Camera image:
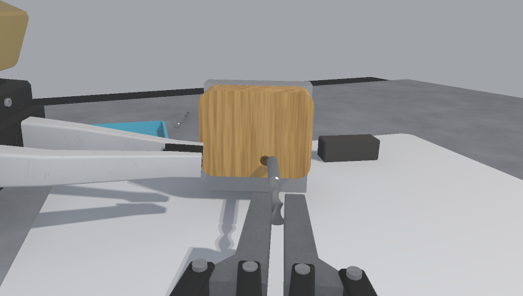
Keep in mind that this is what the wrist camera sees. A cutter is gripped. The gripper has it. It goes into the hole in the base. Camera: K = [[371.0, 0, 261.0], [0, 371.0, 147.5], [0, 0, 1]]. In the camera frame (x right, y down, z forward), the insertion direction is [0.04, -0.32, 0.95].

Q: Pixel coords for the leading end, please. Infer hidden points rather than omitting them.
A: (272, 160)
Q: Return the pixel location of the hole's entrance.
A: (265, 161)
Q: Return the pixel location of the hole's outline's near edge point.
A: (265, 156)
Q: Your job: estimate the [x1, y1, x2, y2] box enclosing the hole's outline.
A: [259, 156, 270, 166]
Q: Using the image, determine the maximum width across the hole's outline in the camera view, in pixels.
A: 11 px
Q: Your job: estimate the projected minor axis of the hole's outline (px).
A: 10 px
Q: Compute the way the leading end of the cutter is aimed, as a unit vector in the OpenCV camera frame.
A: [-0.01, -0.32, 0.95]
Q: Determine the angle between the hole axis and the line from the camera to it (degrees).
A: 21 deg
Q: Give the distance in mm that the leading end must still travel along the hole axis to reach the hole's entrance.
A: 2.8 mm
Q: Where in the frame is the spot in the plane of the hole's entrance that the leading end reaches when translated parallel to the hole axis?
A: (272, 159)
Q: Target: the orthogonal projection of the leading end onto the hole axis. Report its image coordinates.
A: (265, 163)
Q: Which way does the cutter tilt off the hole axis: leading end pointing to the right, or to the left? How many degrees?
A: Left, 2 deg
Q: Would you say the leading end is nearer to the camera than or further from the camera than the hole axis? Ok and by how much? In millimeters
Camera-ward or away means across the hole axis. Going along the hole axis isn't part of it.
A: Nearer, 2.1 mm
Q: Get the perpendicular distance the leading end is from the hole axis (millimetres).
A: 4.6 mm
